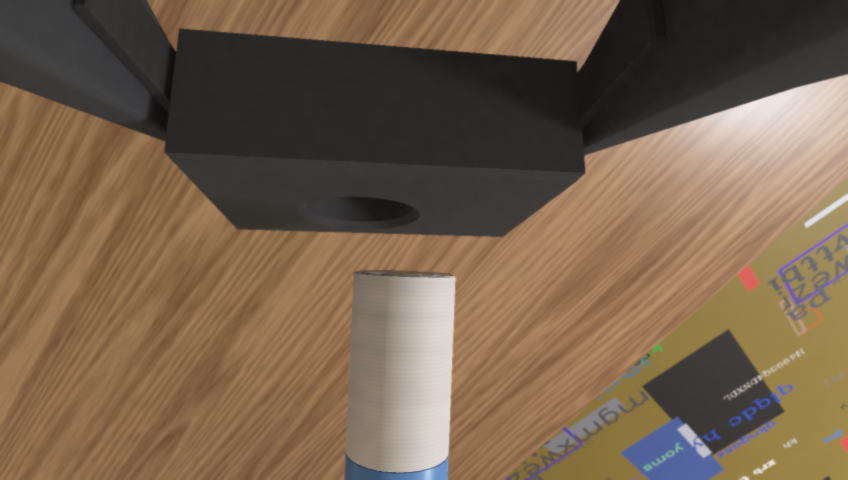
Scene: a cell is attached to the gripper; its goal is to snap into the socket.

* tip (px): (404, 272)
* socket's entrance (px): (359, 215)
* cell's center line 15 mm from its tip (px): (400, 379)
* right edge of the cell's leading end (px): (454, 273)
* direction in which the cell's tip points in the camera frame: [0.04, -1.00, 0.03]
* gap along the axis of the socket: 10 mm
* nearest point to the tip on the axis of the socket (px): (358, 278)
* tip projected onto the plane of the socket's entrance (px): (405, 203)
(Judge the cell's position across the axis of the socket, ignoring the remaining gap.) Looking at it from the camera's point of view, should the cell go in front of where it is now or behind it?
behind
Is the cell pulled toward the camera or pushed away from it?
pulled
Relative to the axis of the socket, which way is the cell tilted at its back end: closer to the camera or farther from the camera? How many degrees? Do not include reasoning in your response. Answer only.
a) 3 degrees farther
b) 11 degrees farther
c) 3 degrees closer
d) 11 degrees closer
b
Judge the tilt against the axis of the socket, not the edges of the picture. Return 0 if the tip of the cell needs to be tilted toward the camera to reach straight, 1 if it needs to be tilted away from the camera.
1
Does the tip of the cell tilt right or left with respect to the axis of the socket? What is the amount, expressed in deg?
2 degrees right
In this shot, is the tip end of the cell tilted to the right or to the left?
It's tilted to the right.
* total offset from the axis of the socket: 10 mm
